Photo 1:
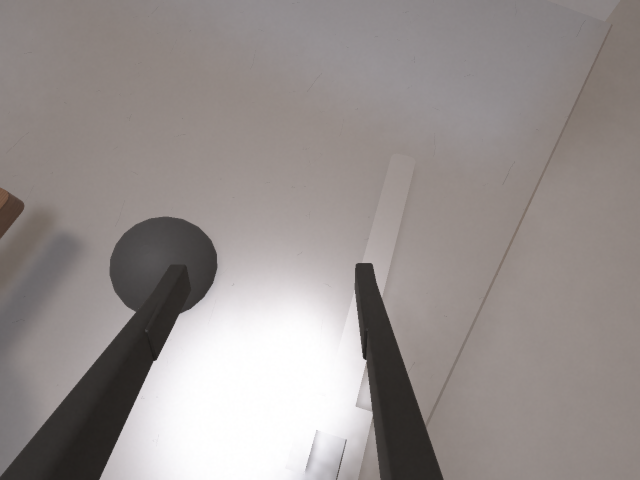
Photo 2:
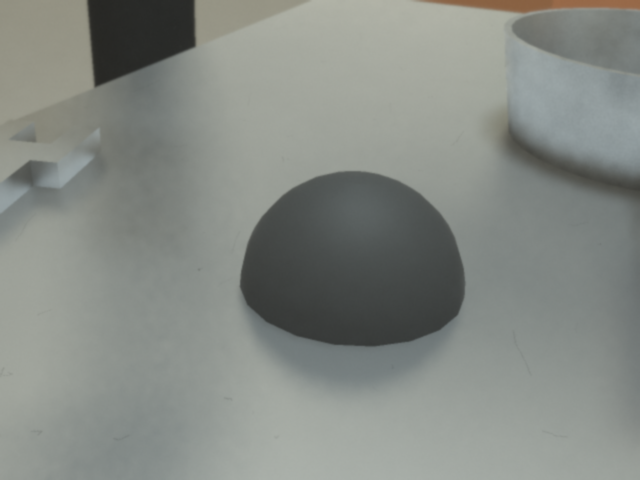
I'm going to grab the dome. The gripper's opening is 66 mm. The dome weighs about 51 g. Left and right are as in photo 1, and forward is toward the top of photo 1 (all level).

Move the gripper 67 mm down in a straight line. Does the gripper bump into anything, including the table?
No.
